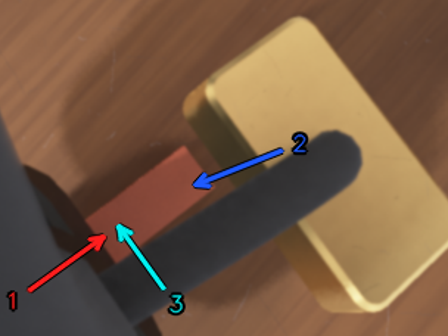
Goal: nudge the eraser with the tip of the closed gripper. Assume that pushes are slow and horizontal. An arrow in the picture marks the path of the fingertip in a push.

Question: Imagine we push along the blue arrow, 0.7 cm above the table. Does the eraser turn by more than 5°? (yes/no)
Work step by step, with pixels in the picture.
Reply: The push goes from [281, 150] to [195, 184].
In the picture, it goes mostly left.
The center of mass is at [148, 204].
The push's line passes through the center of mass.
Pushing left, through the center of mass, slides it with almost no turn.
Answer: no
